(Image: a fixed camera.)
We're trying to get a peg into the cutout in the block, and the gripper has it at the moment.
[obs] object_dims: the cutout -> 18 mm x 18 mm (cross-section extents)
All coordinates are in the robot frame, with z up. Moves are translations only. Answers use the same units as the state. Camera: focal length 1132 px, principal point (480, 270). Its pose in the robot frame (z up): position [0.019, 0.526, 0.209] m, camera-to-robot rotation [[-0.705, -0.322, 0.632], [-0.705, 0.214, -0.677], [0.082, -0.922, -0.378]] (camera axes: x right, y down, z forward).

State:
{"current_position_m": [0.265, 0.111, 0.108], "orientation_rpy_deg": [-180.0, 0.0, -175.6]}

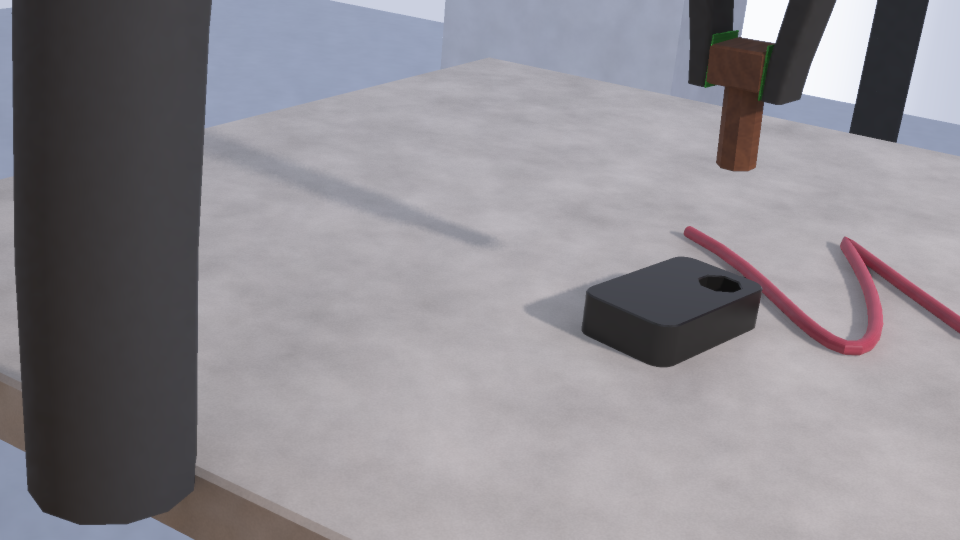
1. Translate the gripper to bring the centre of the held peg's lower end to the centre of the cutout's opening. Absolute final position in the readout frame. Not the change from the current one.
[0.265, 0.107, 0.052]
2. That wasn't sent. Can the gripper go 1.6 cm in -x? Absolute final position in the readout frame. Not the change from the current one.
[0.249, 0.111, 0.108]
